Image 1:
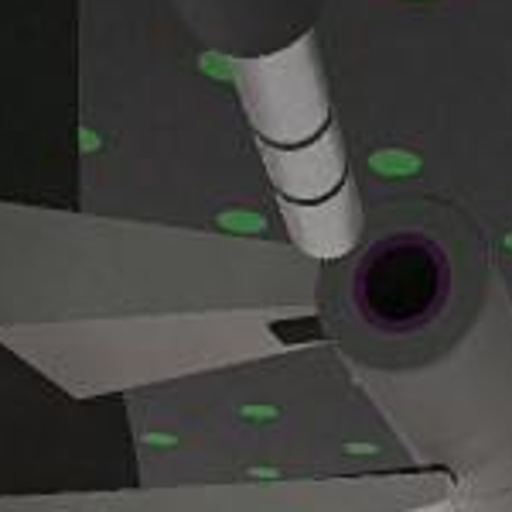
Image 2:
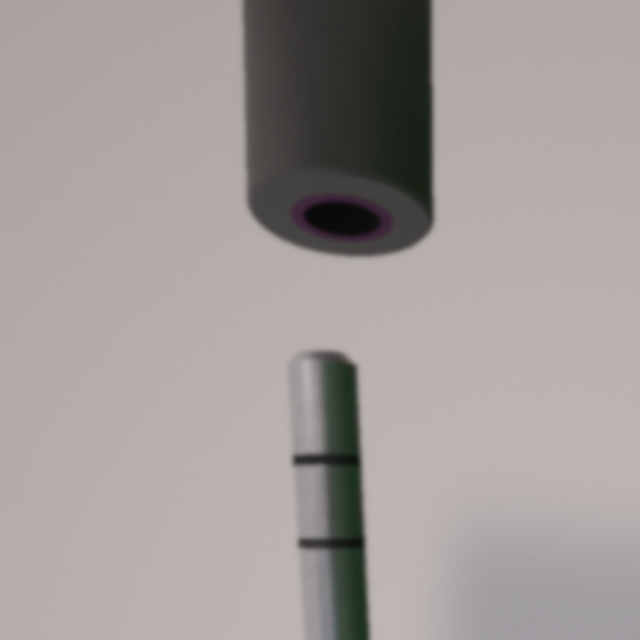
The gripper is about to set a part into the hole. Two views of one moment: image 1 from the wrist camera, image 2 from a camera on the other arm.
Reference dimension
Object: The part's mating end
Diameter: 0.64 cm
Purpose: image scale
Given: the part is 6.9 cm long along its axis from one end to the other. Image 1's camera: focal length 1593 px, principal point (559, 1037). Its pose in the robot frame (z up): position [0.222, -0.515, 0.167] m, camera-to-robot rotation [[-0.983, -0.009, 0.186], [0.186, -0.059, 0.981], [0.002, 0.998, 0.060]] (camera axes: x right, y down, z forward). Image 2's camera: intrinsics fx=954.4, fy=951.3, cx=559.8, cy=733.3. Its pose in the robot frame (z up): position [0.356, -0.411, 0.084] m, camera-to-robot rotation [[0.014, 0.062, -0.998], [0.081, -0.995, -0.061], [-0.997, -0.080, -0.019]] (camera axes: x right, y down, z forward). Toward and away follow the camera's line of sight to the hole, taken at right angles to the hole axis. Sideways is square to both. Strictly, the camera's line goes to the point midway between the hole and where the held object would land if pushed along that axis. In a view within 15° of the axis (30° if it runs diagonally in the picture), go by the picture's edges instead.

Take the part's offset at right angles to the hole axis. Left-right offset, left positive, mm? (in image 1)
3.0 mm
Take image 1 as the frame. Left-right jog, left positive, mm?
-3.0 mm
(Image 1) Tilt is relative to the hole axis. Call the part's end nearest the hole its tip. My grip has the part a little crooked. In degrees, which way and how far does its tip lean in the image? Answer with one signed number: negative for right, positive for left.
8°
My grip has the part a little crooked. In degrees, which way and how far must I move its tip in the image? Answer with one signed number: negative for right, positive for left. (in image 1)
-8°
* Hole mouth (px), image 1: (401, 283)
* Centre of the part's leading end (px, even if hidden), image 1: (327, 227)
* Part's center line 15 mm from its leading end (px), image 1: (293, 120)
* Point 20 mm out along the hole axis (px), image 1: (331, 161)
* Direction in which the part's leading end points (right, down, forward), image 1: [0.02, 0.02, 1.00]
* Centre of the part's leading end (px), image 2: (321, 354)
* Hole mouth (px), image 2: (342, 219)
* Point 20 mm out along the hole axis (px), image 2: (345, 435)
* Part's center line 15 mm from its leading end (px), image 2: (330, 521)
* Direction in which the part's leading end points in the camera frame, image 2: [0.00, -0.97, -0.22]
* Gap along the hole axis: 13.3 mm
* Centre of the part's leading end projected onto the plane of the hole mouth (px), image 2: (319, 205)
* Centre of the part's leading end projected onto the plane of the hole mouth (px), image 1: (374, 301)
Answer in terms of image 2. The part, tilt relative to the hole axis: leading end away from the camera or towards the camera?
Towards
